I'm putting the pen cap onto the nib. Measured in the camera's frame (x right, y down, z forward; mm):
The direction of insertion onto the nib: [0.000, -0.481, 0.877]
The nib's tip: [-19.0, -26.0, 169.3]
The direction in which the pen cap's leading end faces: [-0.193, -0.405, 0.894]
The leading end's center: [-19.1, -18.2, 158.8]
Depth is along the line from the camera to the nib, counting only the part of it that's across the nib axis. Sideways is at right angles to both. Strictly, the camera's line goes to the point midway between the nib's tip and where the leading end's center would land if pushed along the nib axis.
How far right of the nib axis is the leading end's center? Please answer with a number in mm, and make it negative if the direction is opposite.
0.5
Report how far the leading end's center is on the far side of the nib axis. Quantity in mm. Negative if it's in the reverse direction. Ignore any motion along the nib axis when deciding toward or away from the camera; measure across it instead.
1.7
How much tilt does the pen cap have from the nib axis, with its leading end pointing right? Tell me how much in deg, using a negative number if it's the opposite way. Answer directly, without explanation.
-9.3
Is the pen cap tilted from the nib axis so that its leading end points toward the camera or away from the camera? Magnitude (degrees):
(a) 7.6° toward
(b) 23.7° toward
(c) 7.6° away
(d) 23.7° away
c
